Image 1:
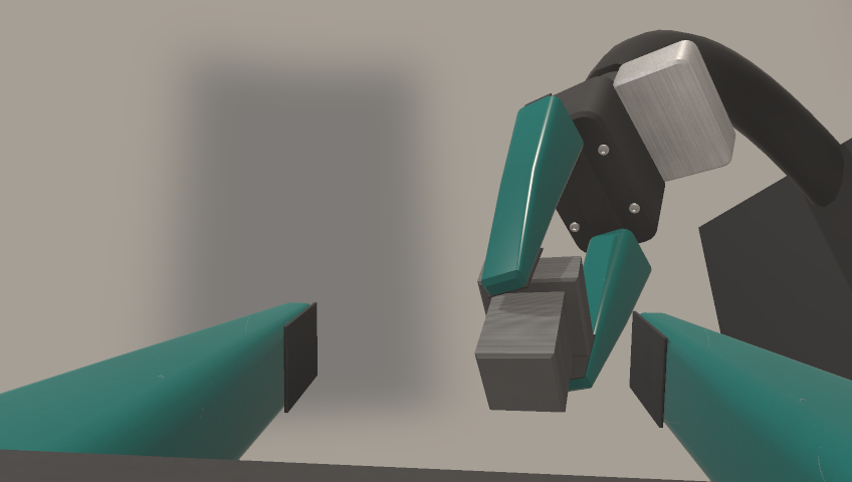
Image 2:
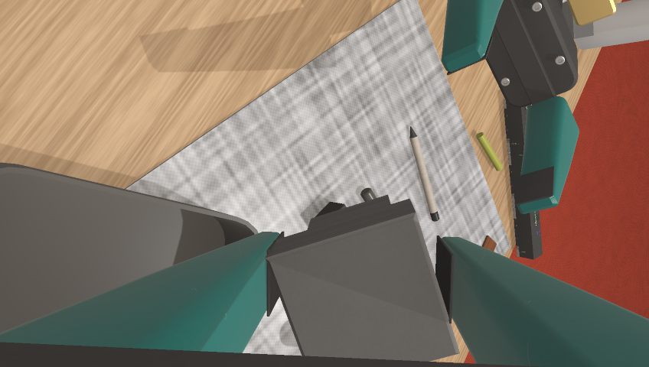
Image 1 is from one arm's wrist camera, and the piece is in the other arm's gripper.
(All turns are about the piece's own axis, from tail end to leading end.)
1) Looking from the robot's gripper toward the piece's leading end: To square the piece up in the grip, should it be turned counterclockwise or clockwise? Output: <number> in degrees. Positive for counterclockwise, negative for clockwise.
-19.0
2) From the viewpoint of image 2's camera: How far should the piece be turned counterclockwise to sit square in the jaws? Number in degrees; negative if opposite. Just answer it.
-19.0
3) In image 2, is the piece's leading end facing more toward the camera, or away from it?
away
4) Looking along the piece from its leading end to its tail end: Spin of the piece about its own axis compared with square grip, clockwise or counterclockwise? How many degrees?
19.0° clockwise
